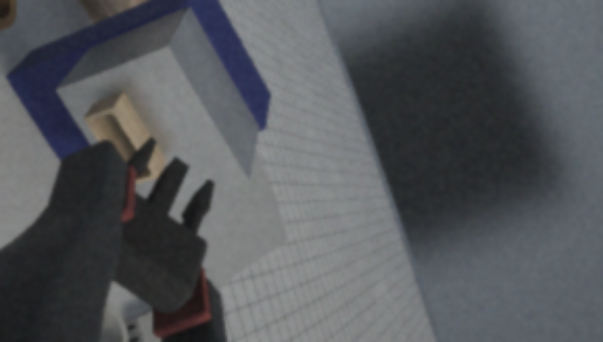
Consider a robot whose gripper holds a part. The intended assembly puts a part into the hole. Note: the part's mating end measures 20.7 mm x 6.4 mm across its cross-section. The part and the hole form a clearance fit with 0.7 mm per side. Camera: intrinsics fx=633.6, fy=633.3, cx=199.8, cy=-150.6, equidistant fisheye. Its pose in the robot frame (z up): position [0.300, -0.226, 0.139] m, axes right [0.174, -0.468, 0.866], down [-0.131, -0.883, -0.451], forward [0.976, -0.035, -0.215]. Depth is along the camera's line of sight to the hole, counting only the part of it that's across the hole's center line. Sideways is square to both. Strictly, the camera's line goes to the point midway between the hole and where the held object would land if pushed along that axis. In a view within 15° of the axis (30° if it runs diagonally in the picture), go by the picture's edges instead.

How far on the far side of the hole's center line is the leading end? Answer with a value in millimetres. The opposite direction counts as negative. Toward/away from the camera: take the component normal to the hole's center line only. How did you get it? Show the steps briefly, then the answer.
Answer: Leading end at [175, 169], hole at [121, 148]
Gap along the axis ≈ 20.2 mm
Pushed straight in, it lands at [191, 124]
Its miss has a component of 49.7 px to the near side
Scale that way ≈ 2.96 px/mm
Offset = 49.7 / 2.96 = 16.8 mm
=> -16.8
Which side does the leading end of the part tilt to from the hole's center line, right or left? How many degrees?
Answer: right, 3°
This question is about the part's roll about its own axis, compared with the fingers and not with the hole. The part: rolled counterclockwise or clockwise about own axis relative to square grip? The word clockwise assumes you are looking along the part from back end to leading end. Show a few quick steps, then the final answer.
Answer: Across its leading end, its midline runs from [142, 145] to [207, 191]
Square in the fingers, that would run from [156, 136] to [193, 200]
So it's rolled about 27° counterclockwise
=> counterclockwise
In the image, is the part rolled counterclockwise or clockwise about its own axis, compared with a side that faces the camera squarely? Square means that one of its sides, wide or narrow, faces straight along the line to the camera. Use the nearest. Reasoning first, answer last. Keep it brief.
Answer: Across its leading end, its midline runs from [142, 145] to [207, 191]
Square to the camera, that would run from [138, 152] to [212, 185]
So it's rolled about 14° clockwise
=> clockwise
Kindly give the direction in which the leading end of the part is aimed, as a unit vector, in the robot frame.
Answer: [0.99, -0.12, -0.05]
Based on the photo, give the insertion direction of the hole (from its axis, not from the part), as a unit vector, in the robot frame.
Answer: [1.00, 0.00, 0.00]
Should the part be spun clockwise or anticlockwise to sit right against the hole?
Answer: clockwise
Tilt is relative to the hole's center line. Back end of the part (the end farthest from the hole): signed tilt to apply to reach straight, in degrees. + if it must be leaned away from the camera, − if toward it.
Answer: 7°
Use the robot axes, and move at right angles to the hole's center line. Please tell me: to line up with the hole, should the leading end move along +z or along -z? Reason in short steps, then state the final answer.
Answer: Move right ≈ -14.3 mm, along [0.00, -0.76, 0.65]
Move to the far side ≈ 16.8 mm, along [0.00, -0.65, -0.76]
z: -14.3 × 0.65 + 16.8 × -0.76 = -22.1 mm
=> -z
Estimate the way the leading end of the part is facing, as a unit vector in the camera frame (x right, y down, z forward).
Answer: [0.18, 0.00, 0.98]
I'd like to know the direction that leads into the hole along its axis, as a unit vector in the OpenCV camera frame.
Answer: [0.17, -0.13, 0.98]
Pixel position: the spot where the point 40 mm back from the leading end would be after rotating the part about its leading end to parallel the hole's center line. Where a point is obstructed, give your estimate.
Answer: [128, 289]
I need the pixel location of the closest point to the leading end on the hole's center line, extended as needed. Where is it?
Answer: [98, 191]
